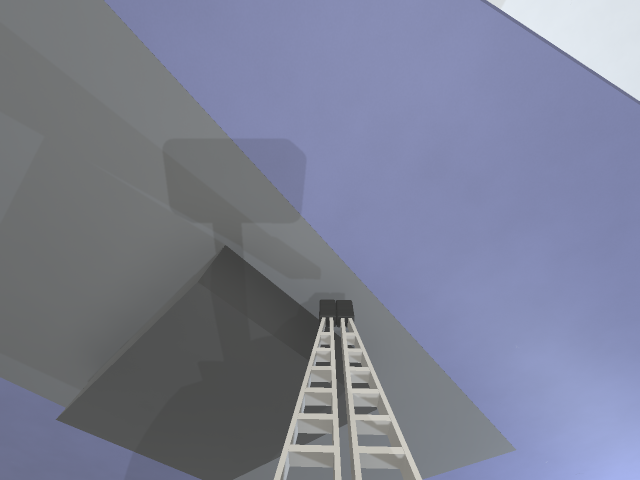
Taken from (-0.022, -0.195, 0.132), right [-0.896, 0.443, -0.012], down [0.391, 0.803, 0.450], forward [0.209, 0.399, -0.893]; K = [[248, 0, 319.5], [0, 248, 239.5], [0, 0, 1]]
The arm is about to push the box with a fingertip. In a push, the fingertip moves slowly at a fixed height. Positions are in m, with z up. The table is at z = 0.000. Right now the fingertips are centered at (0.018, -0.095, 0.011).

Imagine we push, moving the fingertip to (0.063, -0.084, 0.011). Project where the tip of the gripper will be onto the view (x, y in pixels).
(283, 338)

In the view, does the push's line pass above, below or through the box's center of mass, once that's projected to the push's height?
Through it

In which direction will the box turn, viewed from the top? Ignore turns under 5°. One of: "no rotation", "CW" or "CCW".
no rotation

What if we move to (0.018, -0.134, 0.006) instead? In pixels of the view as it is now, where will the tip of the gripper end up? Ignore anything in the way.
(307, 252)

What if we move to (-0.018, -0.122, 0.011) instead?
(373, 249)

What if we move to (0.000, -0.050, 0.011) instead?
(387, 342)
